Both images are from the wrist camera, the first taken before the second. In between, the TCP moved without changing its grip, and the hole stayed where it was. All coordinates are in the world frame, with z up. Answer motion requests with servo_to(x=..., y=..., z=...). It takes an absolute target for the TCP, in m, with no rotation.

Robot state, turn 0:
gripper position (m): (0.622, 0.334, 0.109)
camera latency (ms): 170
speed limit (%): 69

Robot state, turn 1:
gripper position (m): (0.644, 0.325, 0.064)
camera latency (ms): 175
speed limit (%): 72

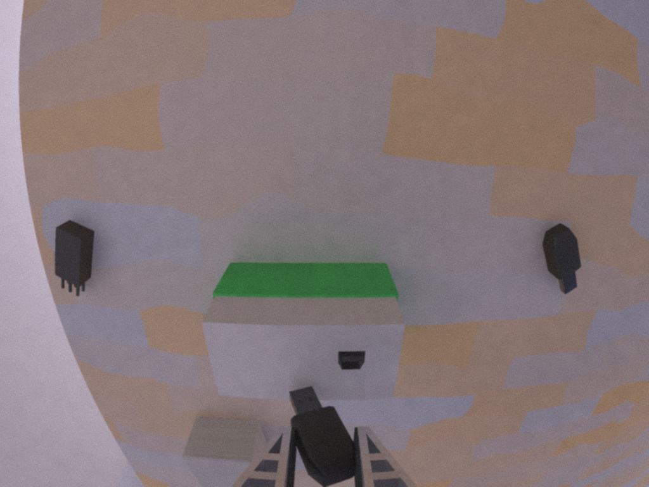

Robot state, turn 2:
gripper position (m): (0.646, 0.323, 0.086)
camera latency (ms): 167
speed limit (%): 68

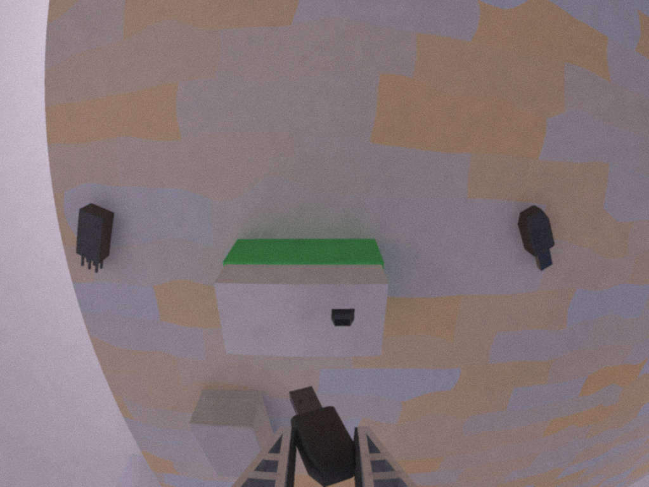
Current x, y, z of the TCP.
(0.646, 0.323, 0.086)
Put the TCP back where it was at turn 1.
servo_to(x=0.644, y=0.325, z=0.064)
